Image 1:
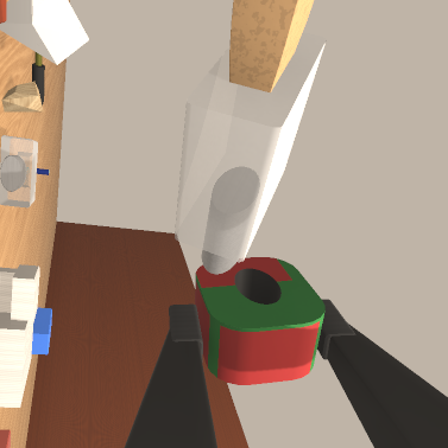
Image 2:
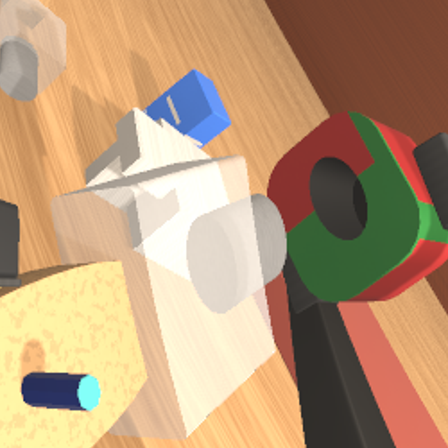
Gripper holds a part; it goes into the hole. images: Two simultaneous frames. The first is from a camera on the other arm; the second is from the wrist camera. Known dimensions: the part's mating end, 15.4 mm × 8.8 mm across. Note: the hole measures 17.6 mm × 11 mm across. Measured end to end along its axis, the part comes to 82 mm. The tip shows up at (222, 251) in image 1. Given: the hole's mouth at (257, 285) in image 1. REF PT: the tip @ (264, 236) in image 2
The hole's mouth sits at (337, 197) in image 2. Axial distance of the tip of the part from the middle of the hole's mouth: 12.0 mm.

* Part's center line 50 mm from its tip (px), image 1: (273, 21)
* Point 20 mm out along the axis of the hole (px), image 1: (265, 212)
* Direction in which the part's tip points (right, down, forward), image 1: [-0.04, 0.62, 0.79]
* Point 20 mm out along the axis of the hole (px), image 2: (270, 182)
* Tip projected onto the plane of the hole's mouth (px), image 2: (304, 240)
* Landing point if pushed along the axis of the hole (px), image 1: (219, 294)
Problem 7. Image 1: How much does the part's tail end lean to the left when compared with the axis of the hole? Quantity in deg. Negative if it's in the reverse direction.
-7
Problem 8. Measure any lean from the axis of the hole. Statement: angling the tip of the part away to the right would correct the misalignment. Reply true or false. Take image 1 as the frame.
true
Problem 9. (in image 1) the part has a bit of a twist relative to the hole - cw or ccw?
cw
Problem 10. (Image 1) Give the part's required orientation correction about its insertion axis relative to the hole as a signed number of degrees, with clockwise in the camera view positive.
-32°
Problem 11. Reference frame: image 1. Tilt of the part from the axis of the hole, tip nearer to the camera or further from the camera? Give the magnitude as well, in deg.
Further, 20°
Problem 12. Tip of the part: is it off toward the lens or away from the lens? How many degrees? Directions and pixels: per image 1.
Away from the lens, 20°
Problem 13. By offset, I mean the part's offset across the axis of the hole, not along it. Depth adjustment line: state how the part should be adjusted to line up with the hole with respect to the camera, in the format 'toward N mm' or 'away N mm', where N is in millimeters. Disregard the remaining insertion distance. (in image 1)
away 5.8 mm
